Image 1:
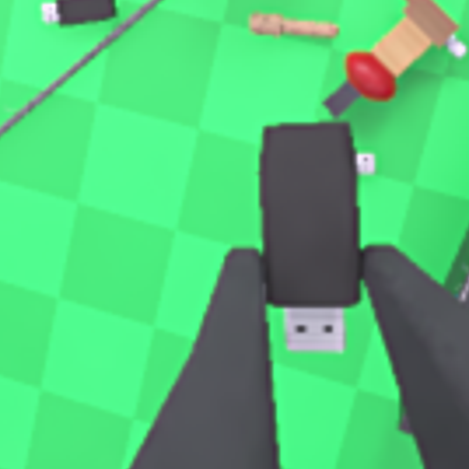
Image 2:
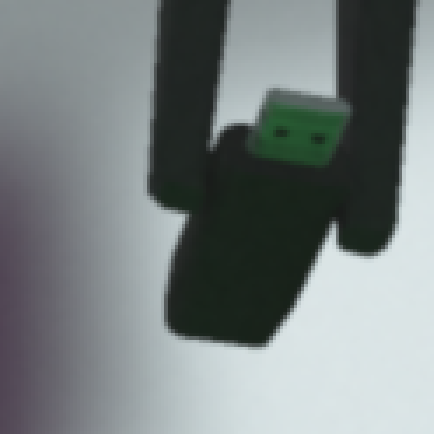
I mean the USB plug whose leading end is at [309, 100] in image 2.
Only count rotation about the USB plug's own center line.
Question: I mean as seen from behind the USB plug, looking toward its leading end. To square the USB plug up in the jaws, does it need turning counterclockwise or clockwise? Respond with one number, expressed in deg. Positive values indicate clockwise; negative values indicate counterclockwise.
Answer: -8
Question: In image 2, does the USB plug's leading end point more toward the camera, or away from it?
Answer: Toward
